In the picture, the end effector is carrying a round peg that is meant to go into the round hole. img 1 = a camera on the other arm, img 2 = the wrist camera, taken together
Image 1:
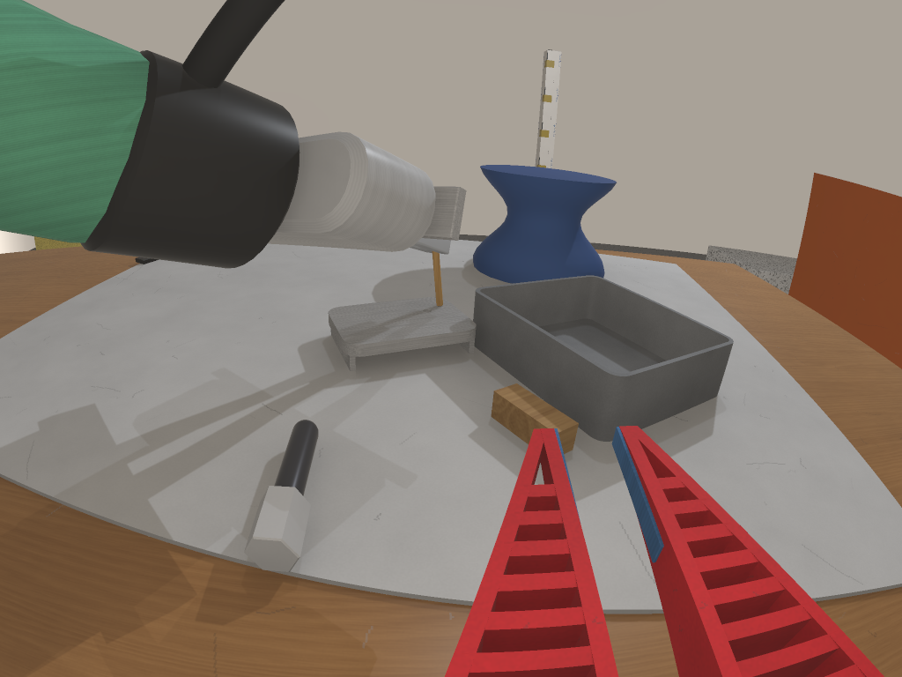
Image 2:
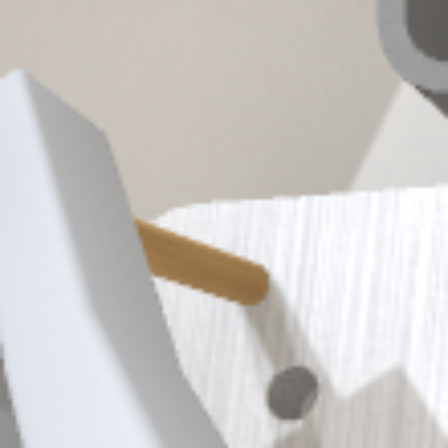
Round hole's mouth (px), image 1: (427, 310)
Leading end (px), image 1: (439, 305)
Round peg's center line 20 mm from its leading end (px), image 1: (437, 272)
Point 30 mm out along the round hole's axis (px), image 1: (429, 260)
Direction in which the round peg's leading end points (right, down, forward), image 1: [0.07, 0.90, 0.43]
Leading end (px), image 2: (252, 285)
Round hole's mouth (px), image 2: (291, 392)
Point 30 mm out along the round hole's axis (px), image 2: (116, 295)
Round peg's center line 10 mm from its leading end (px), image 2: (193, 264)
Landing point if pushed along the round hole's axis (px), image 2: (254, 286)
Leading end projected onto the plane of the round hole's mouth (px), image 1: (439, 305)
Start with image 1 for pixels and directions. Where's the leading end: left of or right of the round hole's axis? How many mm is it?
7 mm right
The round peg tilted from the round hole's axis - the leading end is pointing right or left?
Right
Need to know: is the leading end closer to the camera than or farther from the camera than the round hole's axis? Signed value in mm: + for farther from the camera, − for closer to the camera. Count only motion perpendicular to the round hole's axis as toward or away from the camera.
9
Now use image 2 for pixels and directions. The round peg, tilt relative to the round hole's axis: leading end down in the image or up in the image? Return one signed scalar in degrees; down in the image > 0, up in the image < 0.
-6.8
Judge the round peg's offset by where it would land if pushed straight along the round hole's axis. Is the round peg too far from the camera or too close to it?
Too far from the camera, by 9 mm.
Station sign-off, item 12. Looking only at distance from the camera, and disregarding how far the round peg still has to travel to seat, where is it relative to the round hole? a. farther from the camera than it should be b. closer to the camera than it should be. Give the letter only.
a
